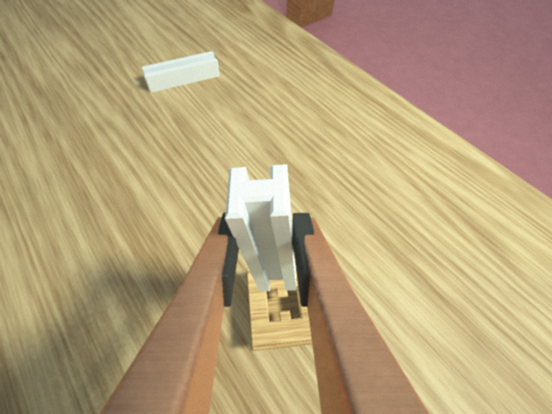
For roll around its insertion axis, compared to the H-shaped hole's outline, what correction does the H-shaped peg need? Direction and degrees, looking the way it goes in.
Counterclockwise 6°
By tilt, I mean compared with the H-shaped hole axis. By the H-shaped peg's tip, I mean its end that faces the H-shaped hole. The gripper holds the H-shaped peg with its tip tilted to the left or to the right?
The tip is tilted to the right.
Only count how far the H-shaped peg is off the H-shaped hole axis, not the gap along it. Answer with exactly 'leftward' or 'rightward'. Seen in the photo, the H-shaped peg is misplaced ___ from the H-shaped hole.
leftward
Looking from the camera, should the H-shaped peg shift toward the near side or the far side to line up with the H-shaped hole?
Near side
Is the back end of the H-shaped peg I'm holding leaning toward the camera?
Yes.
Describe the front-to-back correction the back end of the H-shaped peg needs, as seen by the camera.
Leaning away from the camera
